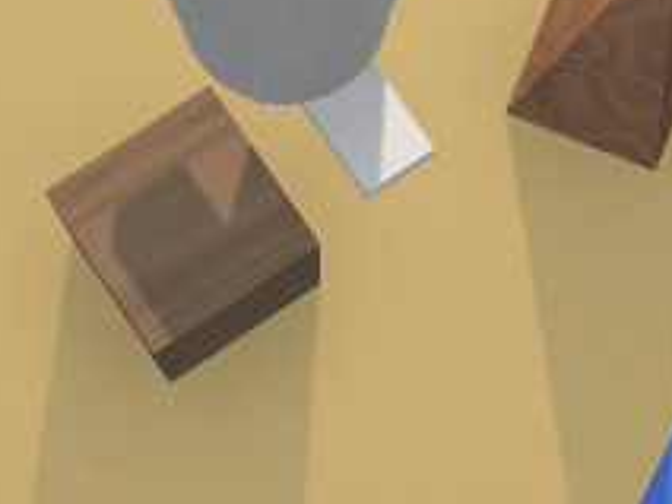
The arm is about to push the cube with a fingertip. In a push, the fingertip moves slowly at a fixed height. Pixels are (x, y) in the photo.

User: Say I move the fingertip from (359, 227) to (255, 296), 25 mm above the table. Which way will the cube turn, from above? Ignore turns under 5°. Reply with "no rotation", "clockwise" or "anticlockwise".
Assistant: clockwise
